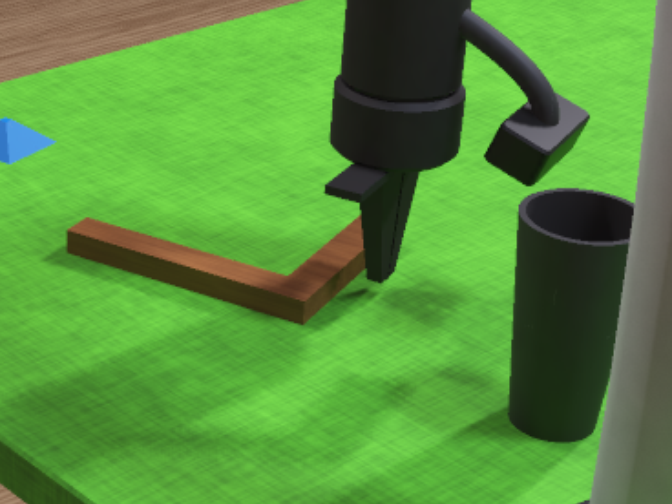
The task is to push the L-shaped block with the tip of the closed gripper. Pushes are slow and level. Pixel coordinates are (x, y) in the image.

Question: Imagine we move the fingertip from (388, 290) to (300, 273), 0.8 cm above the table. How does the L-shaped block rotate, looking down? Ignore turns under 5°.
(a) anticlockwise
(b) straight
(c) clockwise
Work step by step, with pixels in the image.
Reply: In the image, it goes mostly left.
The center of mass is at (250, 265).
The push's line passes through the center of mass.
Pushing left, through the center of mass, slides it with almost no turn.
Answer: b
